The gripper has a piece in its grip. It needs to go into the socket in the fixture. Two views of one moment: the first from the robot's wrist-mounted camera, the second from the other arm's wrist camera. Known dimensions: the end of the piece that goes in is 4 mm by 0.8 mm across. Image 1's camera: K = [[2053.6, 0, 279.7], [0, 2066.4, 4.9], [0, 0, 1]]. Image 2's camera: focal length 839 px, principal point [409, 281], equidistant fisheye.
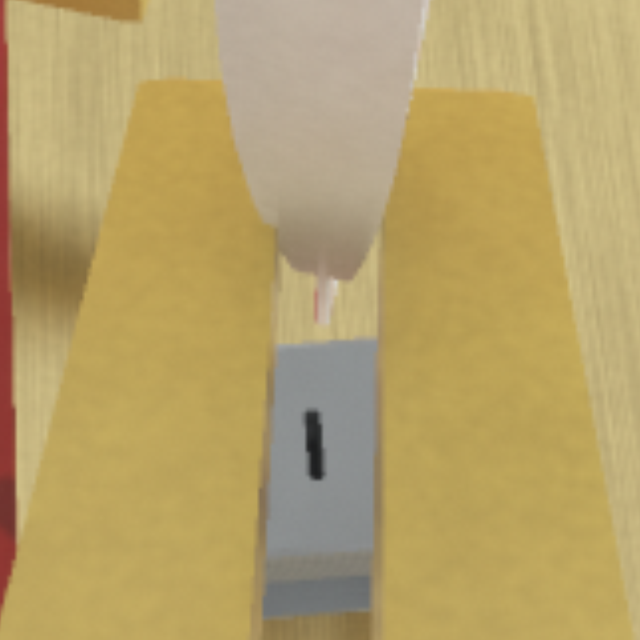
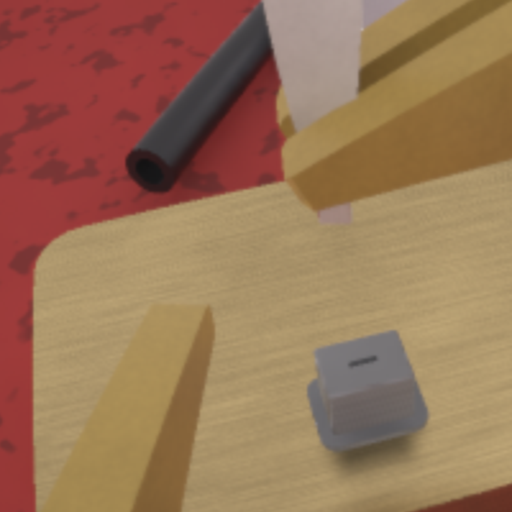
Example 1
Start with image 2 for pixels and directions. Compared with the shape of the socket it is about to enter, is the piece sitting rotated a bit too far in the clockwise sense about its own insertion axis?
Yes

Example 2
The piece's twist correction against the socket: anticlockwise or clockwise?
The twist correction is anticlockwise.

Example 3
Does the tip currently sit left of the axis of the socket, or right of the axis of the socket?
left

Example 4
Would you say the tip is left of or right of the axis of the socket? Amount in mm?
left, 1.9 mm

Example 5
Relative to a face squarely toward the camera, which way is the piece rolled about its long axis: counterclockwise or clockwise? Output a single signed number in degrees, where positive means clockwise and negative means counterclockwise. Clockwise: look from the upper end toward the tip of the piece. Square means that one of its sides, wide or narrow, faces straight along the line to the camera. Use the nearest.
7

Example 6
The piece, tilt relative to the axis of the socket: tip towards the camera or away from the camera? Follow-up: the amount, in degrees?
0°

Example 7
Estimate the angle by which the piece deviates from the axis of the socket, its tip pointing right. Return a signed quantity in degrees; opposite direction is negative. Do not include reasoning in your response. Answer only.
0

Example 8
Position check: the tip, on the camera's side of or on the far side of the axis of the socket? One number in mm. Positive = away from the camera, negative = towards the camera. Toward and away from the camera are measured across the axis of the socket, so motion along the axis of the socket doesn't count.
0.3
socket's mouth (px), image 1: [314, 444]
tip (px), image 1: [329, 286]
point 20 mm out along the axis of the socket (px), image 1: [317, 359]
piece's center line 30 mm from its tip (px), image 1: [341, 42]
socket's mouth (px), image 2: [363, 361]
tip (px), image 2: [335, 222]
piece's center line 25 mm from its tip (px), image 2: [318, 39]
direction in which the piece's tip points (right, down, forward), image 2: [0.01, 0.69, 0.72]
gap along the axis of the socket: 26.6 mm
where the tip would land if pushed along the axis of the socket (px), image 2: [349, 361]
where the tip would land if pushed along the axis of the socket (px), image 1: [322, 413]
